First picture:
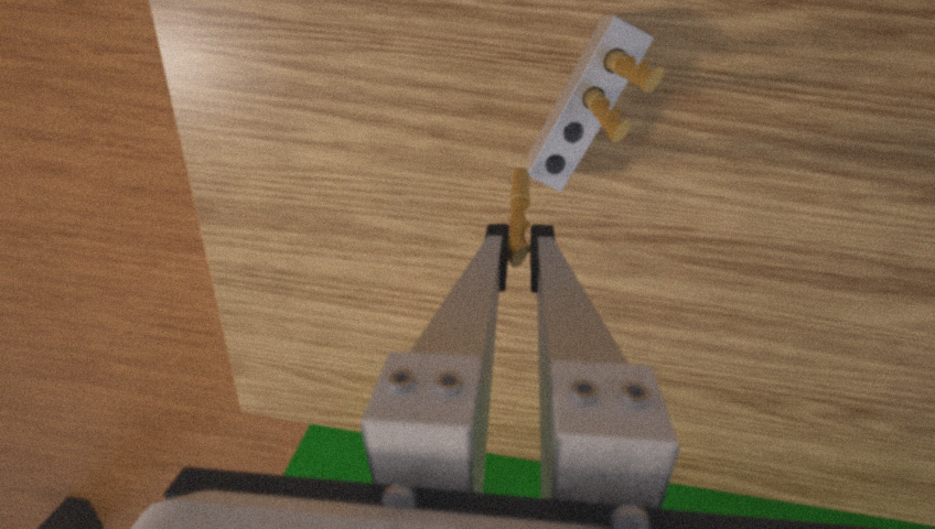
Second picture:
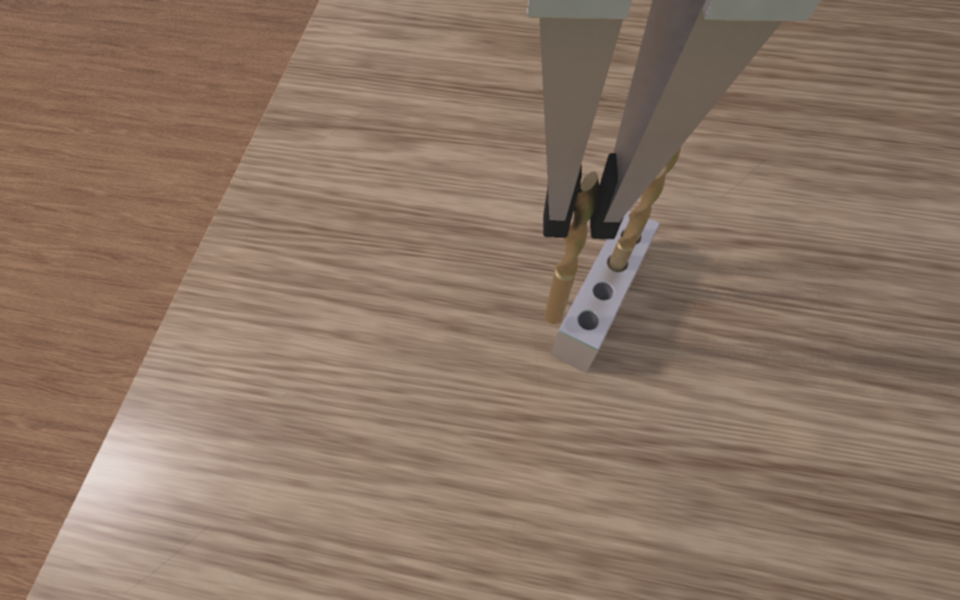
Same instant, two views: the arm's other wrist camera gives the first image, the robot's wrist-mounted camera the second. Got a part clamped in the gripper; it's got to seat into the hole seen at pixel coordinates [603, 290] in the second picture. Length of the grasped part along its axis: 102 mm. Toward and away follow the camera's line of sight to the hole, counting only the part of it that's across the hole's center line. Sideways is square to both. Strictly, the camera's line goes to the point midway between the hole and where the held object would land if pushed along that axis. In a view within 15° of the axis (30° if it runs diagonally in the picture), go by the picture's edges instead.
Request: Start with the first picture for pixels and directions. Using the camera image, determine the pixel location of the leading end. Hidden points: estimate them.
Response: x=520, y=174
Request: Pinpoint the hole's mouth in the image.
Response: x=573, y=132
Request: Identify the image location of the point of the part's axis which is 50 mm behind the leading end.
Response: x=520, y=206
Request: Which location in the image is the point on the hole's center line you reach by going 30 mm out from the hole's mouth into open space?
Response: x=579, y=146
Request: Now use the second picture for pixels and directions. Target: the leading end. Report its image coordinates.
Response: x=553, y=316
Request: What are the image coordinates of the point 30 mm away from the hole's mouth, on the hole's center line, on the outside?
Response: x=615, y=262
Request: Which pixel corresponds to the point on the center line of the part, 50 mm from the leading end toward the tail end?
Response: x=567, y=265
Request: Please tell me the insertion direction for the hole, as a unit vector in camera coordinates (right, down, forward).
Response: [0.03, 0.43, 0.90]
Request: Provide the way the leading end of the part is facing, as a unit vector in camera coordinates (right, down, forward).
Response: [0.02, 0.45, 0.89]
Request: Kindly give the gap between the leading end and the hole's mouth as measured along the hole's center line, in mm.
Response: 10 mm
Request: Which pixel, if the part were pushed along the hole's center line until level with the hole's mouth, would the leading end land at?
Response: x=551, y=324
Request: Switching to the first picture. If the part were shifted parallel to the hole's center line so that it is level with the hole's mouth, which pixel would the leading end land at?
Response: x=520, y=169
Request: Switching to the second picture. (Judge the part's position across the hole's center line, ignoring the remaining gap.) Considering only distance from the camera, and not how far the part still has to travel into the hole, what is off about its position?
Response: It is too close to the camera
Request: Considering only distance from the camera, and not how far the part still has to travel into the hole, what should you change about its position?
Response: Move it farther from the camera
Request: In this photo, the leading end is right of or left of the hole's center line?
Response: Left
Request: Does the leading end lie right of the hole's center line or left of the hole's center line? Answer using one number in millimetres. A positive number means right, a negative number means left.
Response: -19
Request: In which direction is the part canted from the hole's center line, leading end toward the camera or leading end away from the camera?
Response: Toward
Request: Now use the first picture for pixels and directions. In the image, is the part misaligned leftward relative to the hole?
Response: Yes
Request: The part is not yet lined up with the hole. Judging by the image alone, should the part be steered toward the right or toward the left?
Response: Toward the right
